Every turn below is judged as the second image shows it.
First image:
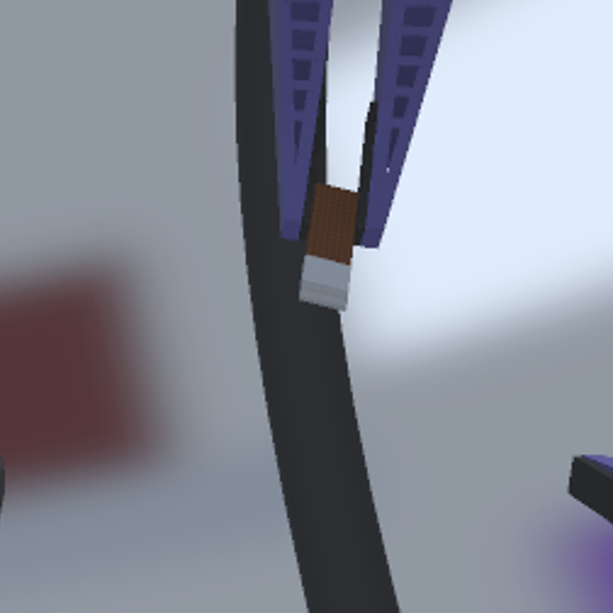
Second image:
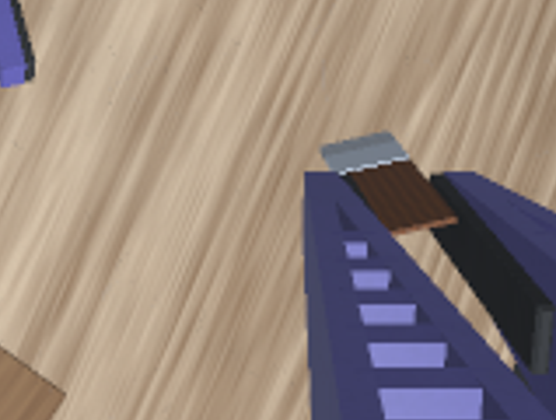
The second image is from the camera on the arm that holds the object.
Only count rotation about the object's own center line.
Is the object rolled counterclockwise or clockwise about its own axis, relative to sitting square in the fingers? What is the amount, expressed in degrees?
14° counterclockwise
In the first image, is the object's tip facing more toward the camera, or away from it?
Toward
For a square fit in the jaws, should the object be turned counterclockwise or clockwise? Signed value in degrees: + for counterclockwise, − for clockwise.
-14
